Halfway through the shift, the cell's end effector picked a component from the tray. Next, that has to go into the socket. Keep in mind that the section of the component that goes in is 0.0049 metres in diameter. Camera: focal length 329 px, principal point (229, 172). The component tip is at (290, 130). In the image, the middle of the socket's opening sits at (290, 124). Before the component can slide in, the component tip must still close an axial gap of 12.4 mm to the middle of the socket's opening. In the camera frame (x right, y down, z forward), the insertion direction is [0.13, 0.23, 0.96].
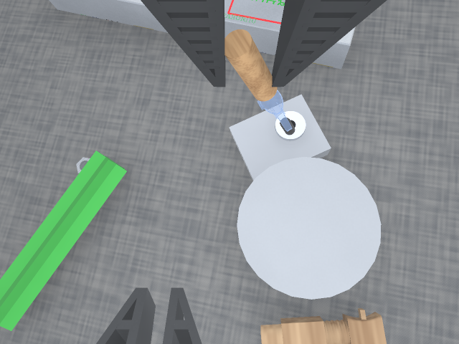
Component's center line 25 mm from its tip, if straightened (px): (293, 108)
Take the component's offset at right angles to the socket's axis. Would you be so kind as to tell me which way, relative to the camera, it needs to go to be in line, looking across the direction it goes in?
Away from the camera
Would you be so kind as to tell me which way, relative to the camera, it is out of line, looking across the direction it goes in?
Toward the camera
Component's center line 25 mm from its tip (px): (277, 109)
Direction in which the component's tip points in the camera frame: [0.37, 0.22, 0.90]
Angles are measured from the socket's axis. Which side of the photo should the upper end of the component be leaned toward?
The right.
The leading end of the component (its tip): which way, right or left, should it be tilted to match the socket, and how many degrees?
Left, 14°
